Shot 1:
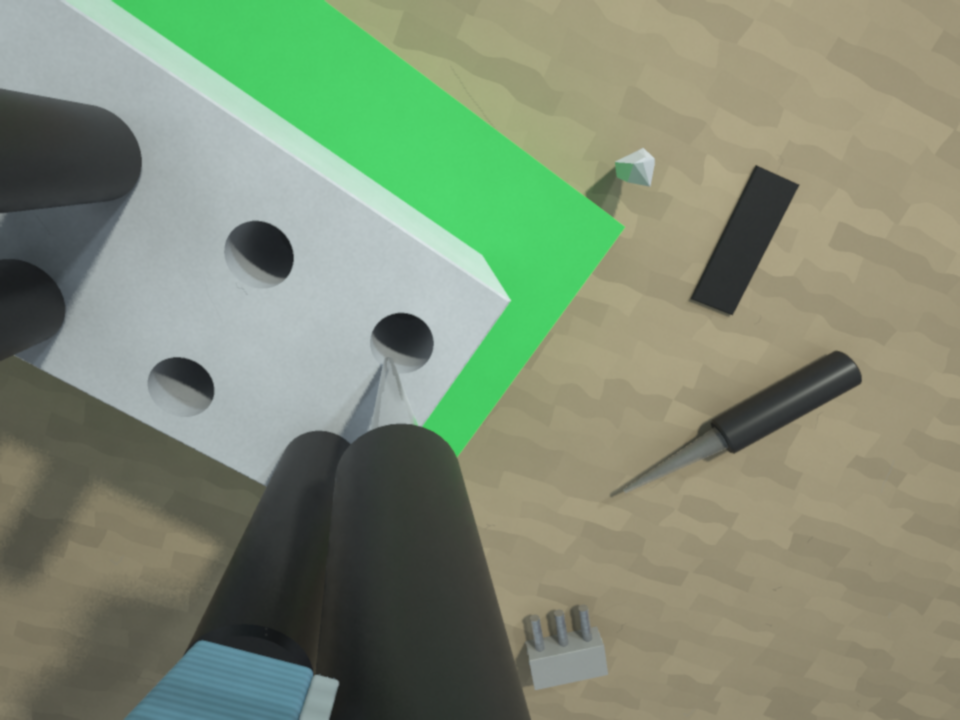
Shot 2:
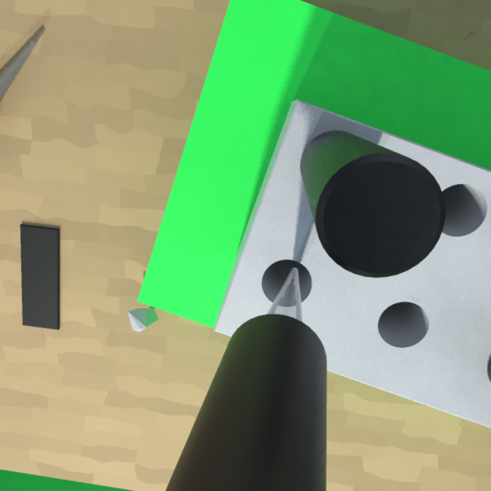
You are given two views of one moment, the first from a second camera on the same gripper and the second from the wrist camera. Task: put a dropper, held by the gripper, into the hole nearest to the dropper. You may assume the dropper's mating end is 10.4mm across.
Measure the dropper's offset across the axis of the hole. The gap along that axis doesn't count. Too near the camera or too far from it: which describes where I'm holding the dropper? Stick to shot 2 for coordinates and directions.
Too near the camera.

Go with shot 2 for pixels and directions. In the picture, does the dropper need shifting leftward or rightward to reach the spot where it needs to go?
It needs shifting leftward.

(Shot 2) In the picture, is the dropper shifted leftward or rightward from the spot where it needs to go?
It's shifted rightward.

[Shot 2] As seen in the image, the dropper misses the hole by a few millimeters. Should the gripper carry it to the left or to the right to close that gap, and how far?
To the left, 2.3 mm

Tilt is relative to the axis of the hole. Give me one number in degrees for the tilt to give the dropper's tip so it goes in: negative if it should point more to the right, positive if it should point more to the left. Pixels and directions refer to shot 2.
+5°
